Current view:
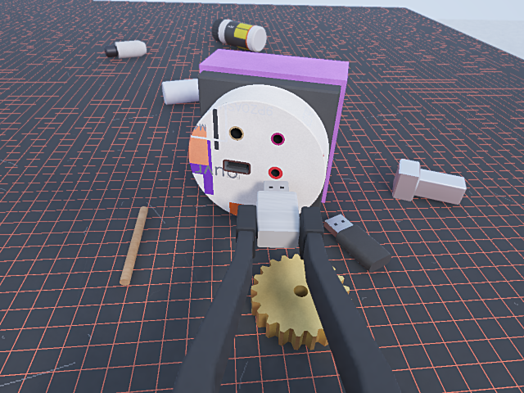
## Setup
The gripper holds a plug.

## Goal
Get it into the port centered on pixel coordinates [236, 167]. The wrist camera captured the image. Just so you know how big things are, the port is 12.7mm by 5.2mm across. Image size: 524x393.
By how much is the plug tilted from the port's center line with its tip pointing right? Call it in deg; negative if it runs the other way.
-12

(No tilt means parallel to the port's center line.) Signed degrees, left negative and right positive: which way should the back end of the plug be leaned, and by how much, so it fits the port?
-12°

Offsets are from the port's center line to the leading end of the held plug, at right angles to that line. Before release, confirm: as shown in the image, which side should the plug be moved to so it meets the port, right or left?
Left

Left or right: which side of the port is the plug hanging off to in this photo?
right

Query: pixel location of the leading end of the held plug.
(275, 184)

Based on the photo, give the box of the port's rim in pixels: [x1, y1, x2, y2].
[224, 160, 248, 173]

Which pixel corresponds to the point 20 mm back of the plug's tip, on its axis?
(276, 210)

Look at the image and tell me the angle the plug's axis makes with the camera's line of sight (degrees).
36

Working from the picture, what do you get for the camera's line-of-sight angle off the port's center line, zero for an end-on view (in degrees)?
36

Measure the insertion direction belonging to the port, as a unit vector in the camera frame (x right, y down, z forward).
[0.22, -0.59, 0.78]

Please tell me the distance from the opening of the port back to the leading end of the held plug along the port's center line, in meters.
0.0067

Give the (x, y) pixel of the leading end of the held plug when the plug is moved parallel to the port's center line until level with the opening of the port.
(278, 176)
